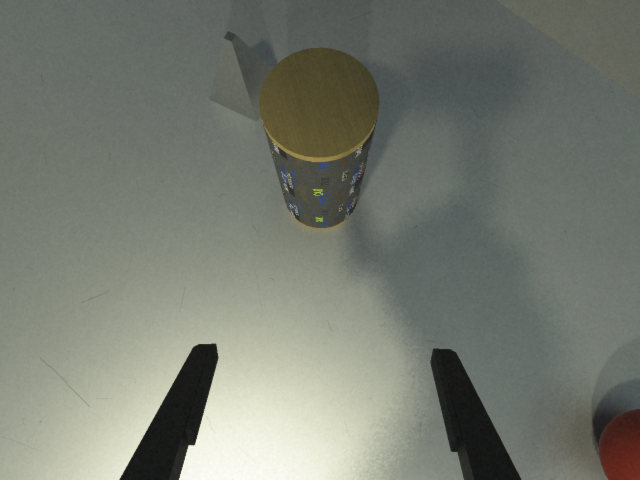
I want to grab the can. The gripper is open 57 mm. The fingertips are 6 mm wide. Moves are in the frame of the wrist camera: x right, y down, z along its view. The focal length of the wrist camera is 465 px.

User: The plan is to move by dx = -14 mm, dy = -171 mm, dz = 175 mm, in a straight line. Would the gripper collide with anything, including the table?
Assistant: Yes.

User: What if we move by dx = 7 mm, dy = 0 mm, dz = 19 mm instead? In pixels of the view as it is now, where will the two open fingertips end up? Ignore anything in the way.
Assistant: (255, 335) and (440, 339)

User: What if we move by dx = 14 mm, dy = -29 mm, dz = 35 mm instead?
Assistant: (280, 241) and (446, 245)

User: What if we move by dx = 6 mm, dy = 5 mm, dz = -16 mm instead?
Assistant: (226, 388) and (472, 394)

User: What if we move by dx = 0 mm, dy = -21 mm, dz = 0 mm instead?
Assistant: (217, 271) and (431, 276)

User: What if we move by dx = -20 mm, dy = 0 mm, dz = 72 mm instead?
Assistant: (207, 309) and (342, 312)

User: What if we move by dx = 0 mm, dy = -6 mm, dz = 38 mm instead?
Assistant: (241, 306) and (405, 309)

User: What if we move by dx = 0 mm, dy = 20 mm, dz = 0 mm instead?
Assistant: (216, 425) and (429, 430)
